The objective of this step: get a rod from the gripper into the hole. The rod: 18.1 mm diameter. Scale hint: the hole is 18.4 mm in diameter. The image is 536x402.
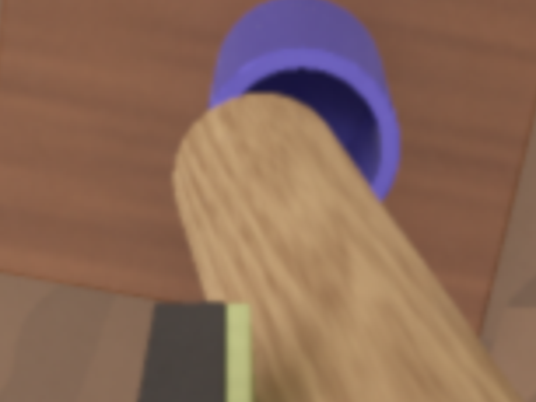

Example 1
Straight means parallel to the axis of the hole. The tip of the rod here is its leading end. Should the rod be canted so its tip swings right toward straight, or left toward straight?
Right
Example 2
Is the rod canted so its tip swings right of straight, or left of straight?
Left
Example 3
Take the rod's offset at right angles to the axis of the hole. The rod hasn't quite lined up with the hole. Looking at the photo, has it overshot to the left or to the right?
It has overshot to the left.
